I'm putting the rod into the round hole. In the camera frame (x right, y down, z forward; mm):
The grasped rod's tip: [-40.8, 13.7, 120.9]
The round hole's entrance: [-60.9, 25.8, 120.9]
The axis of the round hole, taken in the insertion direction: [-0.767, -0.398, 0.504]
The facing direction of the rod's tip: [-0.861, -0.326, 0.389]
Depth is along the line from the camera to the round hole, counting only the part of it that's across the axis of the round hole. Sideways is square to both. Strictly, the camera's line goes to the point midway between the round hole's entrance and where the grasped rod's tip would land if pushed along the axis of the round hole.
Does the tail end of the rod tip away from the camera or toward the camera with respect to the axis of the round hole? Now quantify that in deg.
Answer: away, 4°

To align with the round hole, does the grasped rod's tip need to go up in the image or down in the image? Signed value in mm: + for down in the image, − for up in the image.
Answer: 20.8

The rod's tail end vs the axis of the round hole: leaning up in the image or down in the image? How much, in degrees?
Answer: up, 9°
